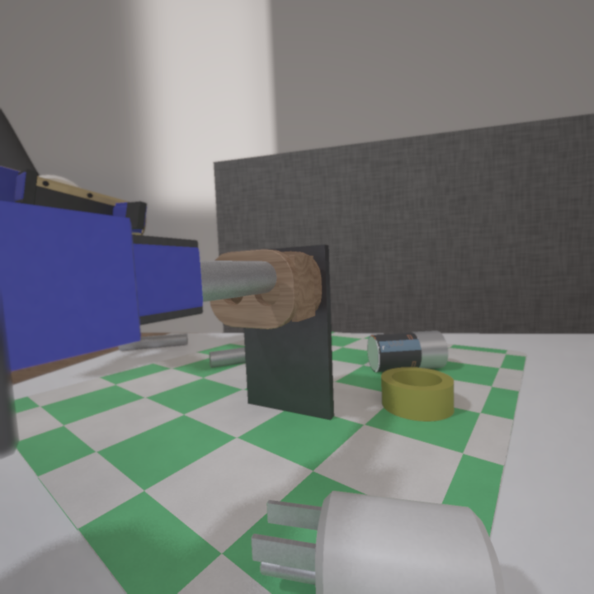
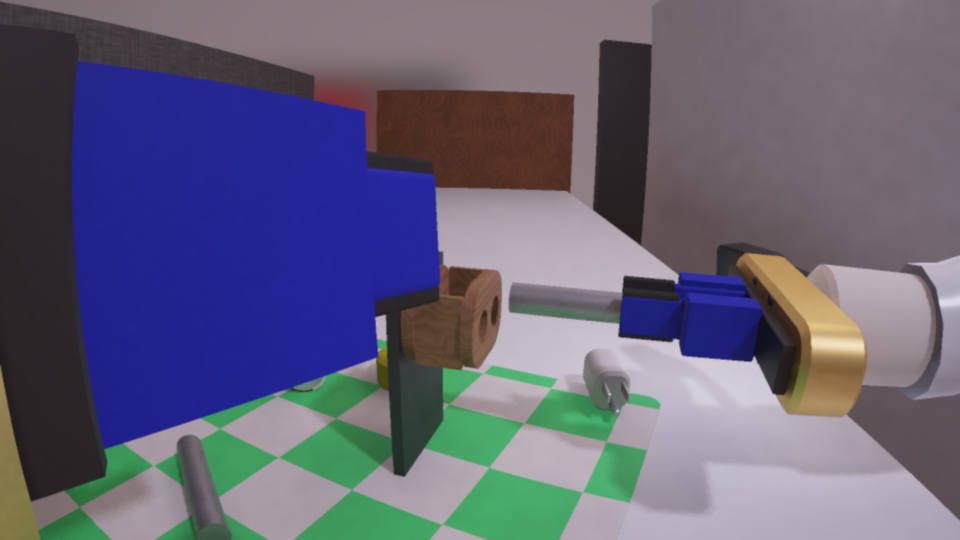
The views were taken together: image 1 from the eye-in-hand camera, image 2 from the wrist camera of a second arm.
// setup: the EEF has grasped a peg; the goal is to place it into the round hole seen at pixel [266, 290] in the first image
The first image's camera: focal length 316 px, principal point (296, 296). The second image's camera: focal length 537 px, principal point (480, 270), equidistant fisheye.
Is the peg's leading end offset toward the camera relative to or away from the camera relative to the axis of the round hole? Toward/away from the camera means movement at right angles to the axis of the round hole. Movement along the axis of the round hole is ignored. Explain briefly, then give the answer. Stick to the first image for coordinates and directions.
The first image: tip at (263, 277), round hole at (266, 290)
The second image: tip at (511, 297), round hole at (494, 311)
Let g be the gap along the axis, d the offset away from the first image's camera, and s the offset downward in the first image
s ≈ -6.9 mm
In the first image it looks 0.7 mm out along the axis: 0.56 g + 0.83 d + 0.03 s = 0.7
In the second image it looks 7.9 mm out along the axis: 0.98 g - 0.2 d + 0.09 s = 7.9
Solving: g = 7.8 mm, d = -4.2 mm
So: toward
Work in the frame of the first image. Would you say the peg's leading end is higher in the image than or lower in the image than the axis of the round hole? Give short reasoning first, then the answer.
Tip at (263, 277), round hole at (266, 290)
Gap along the axis ≈ 7.8 mm
Pushed straight in, it lands at (271, 276)
Its miss has a component of 13.3 px up in the image
Scale that way ≈ 1.92 px/mm
Offset = 13.3 / 1.92 = 6.9 mm
So: higher
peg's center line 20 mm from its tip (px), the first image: (237, 279)
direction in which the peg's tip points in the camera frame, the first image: [0.47, -0.09, 0.88]
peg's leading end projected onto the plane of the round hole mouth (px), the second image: (496, 295)
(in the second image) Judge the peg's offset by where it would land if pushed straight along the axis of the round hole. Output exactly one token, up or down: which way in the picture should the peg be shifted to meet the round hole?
down
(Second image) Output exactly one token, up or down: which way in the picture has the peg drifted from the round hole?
up
